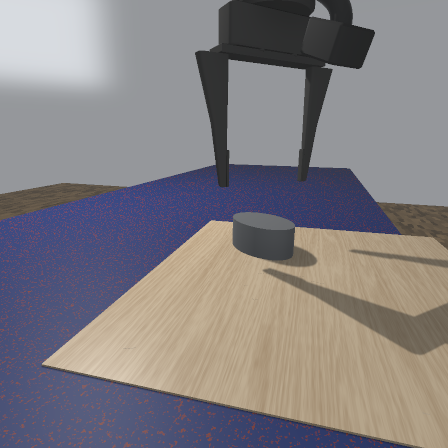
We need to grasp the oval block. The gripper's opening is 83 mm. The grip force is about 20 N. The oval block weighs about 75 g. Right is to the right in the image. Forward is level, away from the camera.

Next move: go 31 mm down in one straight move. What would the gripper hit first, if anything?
Nothing
